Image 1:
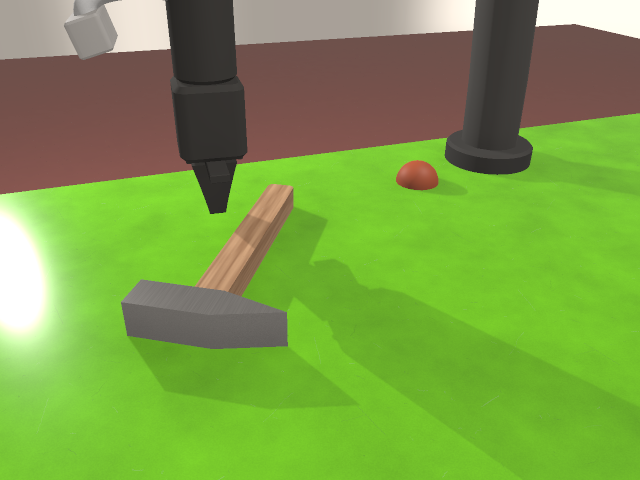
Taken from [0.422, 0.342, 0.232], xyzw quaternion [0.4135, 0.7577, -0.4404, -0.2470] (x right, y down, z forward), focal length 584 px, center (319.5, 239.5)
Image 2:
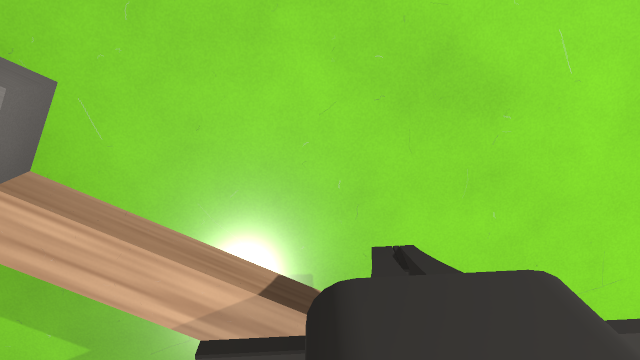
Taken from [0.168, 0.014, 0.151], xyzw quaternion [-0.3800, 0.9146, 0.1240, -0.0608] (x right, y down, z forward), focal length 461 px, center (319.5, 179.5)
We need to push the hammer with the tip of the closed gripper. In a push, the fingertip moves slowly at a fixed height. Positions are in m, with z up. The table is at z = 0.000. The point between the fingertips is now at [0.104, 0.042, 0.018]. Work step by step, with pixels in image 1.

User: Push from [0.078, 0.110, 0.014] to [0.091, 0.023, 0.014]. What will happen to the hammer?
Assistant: Center of mass: [201, 306]
Path: [302, 224] to [210, 203]
Looking along the push, its line passes 0.127 m right of the center of mass.
Pushing on the right turns it counterclockwise.
Answer: It slides, and turns counterclockwise by about 25° (seen from above).
